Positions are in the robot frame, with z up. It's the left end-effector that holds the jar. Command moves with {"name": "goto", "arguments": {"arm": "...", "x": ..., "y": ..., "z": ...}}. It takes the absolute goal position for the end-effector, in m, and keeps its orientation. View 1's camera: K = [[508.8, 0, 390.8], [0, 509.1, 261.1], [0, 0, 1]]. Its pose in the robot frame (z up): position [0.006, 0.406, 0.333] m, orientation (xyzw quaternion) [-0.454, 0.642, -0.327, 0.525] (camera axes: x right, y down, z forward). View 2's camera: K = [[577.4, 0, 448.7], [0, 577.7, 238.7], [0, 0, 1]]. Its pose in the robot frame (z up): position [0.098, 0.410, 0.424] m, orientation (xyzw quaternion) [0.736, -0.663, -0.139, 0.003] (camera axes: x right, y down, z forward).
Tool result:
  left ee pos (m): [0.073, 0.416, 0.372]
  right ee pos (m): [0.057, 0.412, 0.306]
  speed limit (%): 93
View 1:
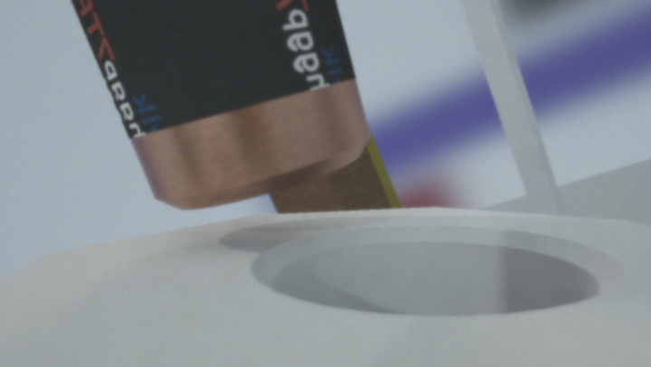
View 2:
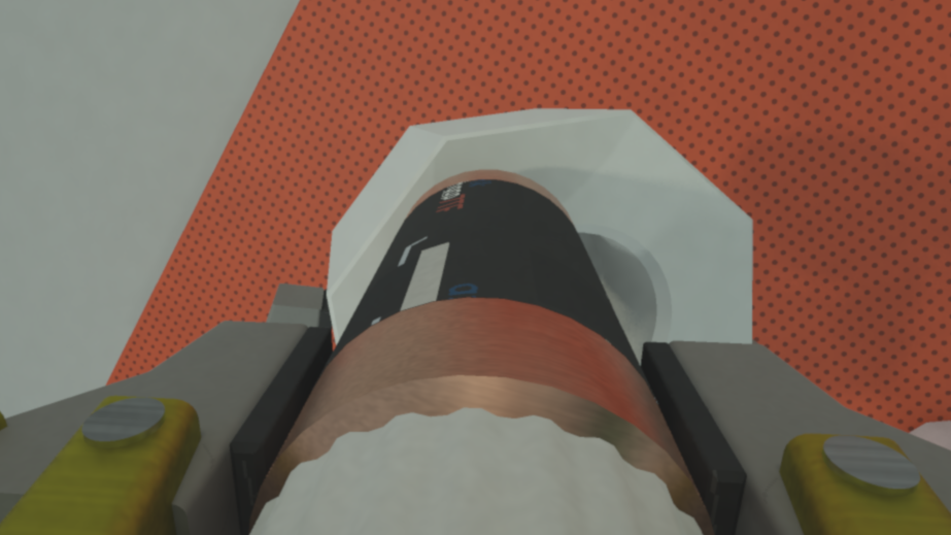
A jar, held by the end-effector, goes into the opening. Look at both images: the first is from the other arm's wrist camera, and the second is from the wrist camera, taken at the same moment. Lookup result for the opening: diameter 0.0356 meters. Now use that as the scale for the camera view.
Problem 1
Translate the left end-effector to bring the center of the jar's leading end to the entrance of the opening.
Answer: {"name": "goto", "arguments": {"arm": "left", "x": 0.058, "y": 0.400, "z": 0.357}}
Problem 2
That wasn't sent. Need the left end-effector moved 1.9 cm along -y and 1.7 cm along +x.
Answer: {"name": "goto", "arguments": {"arm": "left", "x": 0.090, "y": 0.397, "z": 0.372}}
